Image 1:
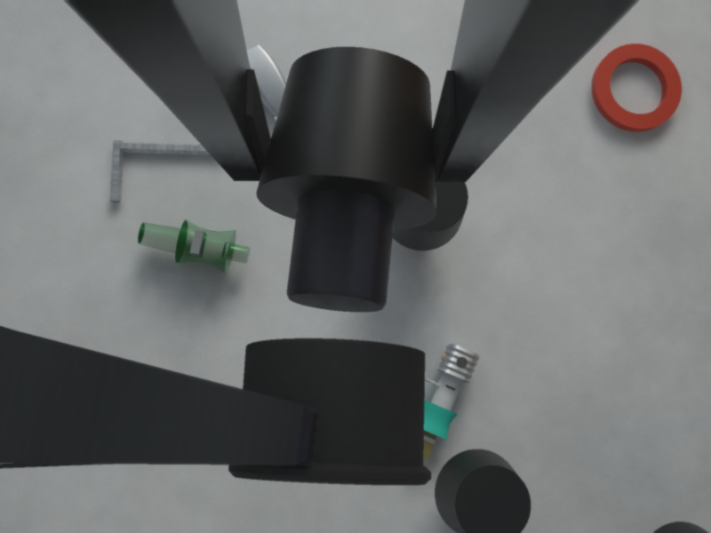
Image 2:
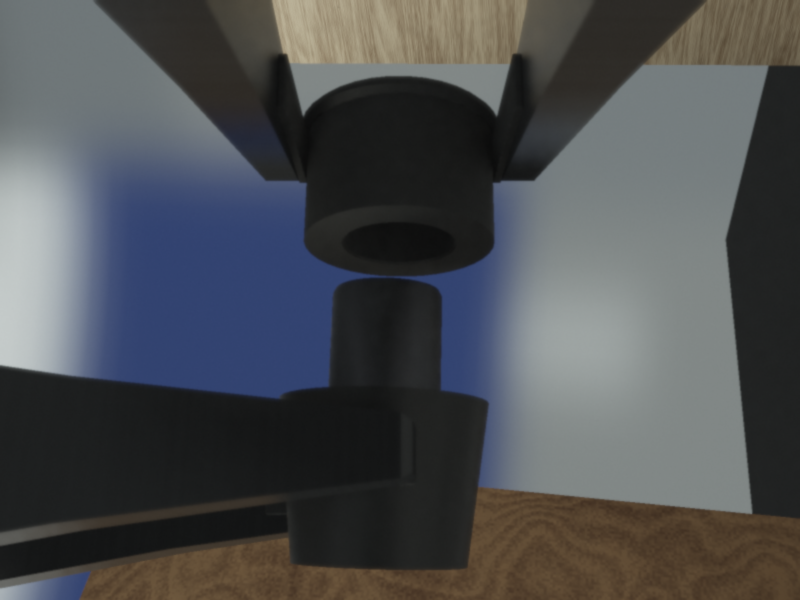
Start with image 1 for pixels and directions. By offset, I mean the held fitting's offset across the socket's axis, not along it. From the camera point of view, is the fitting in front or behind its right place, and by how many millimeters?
In front, 2 mm
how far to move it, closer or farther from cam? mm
farther, 2 mm
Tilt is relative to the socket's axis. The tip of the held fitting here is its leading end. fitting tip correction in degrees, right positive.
4
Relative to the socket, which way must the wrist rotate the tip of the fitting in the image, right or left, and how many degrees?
Right, 4 degrees
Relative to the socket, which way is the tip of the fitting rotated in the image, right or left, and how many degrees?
Left, 4 degrees
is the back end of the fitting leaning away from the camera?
no
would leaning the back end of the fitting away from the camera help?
yes
